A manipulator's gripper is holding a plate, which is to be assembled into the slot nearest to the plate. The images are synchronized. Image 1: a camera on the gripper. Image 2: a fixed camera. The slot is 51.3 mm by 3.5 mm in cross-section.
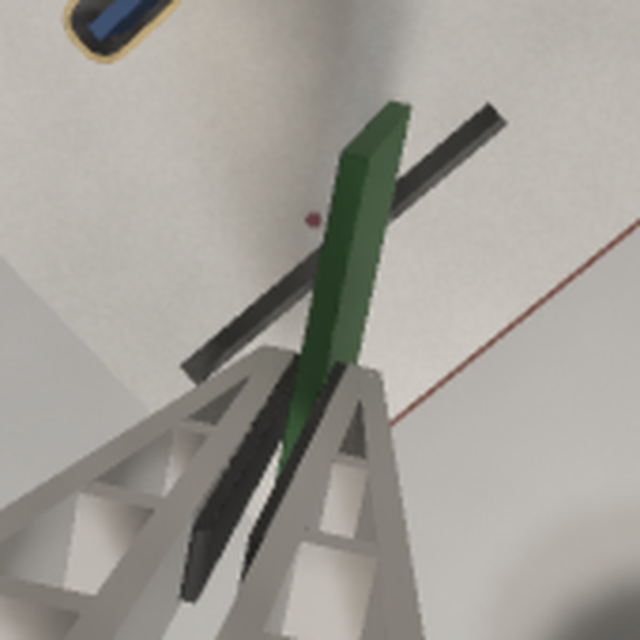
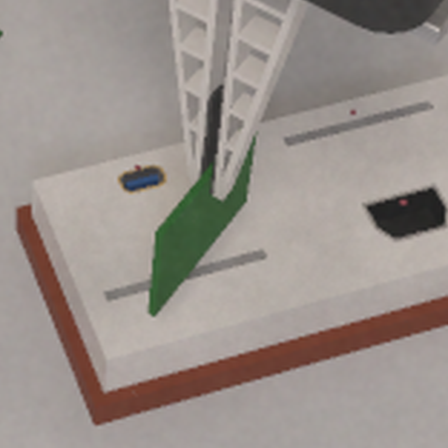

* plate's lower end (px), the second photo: [198, 256]

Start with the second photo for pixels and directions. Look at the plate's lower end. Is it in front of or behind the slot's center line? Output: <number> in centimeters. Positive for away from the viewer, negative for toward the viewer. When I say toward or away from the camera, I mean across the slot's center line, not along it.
-0.56
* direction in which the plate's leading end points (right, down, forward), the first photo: [0.00, -0.28, 0.96]
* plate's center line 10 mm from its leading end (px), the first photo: [343, 346]
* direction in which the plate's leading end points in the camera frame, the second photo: [-0.03, 0.69, 0.73]

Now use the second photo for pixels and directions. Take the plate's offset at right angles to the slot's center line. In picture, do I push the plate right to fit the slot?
No

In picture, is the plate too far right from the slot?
Yes
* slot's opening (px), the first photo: [339, 248]
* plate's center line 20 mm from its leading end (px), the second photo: [203, 215]

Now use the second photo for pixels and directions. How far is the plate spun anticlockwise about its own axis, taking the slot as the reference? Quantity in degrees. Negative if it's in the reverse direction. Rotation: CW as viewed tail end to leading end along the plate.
+37

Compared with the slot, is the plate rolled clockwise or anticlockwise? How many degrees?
37 deg anticlockwise
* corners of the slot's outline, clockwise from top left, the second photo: [103, 292], [263, 248], [267, 258], [107, 301]
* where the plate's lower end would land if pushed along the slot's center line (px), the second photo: [193, 291]
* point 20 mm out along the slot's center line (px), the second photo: [190, 235]
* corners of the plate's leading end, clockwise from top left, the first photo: [390, 99], [412, 105], [323, 527], [302, 523]
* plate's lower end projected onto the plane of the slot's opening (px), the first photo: [373, 286]
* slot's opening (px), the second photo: [186, 274]
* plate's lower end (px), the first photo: [355, 322]
